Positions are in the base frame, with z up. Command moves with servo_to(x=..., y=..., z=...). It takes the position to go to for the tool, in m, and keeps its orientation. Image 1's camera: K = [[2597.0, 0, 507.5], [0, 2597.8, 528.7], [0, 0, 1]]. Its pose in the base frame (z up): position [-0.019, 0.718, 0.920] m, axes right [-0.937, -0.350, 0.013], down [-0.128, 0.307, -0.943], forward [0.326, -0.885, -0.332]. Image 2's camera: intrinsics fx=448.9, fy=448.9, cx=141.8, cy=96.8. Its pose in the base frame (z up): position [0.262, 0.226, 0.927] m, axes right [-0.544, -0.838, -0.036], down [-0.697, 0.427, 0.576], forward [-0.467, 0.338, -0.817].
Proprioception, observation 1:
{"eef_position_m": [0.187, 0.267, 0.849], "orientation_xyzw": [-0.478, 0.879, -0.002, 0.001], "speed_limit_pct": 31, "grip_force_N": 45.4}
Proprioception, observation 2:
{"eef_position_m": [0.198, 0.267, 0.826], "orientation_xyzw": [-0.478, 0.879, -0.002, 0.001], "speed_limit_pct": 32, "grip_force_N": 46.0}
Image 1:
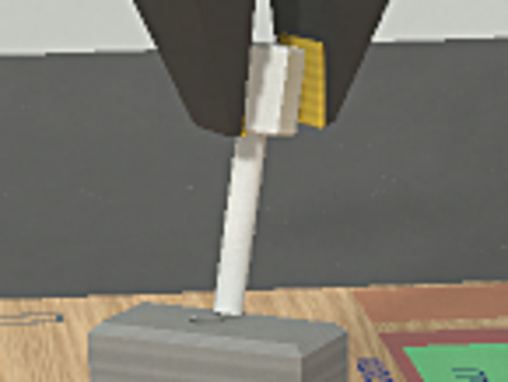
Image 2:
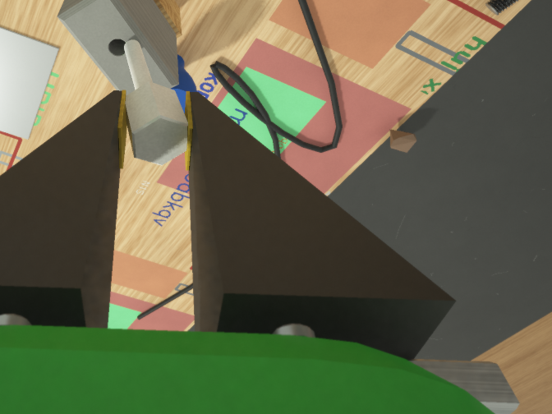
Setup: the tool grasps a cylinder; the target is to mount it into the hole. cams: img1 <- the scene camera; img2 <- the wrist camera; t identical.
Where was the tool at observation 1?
[0.187, 0.267, 0.849]
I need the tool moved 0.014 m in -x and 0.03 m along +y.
servo_to(x=0.184, y=0.297, z=0.826)
